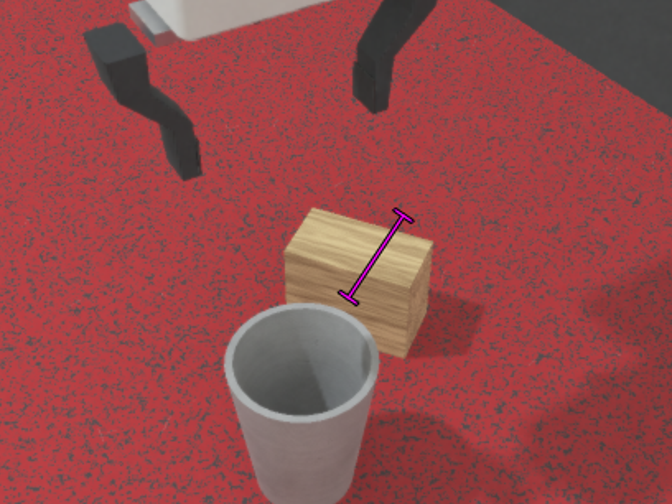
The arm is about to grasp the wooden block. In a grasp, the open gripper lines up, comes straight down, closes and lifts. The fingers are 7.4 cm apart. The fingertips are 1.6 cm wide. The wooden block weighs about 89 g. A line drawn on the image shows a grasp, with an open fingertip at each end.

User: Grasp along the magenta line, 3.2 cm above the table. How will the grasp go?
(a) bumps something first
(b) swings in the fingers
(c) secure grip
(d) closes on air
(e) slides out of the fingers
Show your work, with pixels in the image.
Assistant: Open fingertips: [348, 297] and [403, 215]
Way in: a finger hits the wooden block at [361, 272].
Answer: a
